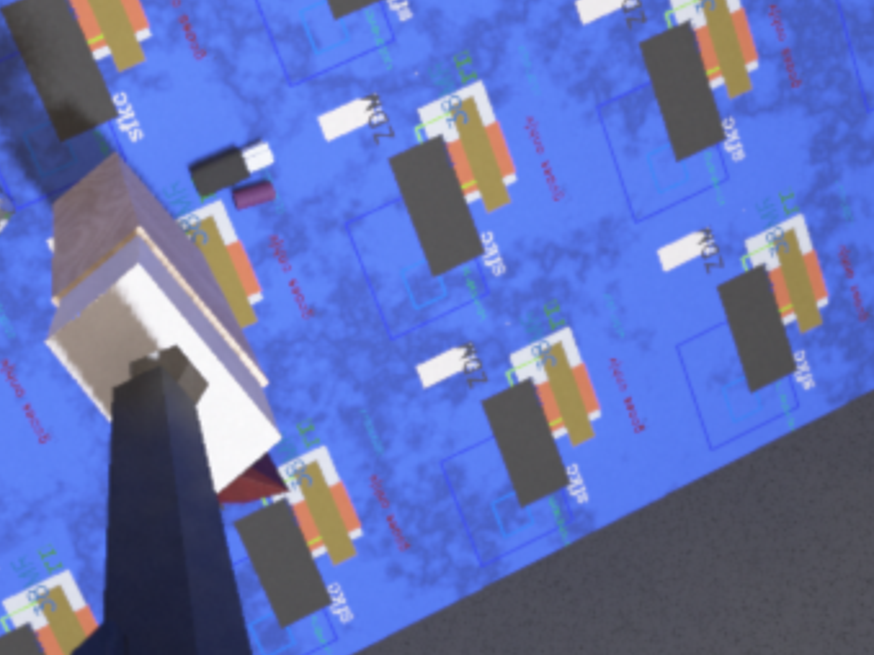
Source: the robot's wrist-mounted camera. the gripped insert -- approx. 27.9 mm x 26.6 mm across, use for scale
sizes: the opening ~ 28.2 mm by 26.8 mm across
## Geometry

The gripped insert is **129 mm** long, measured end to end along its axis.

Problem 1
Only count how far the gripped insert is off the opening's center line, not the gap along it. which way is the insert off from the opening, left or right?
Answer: left
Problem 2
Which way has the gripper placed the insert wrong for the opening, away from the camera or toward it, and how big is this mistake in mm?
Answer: Away from the camera, 3.4 mm.
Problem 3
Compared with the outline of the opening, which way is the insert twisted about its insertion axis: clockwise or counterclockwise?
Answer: It's twisted counterclockwise.
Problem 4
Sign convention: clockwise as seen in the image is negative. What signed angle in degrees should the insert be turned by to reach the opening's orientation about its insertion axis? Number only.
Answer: -3
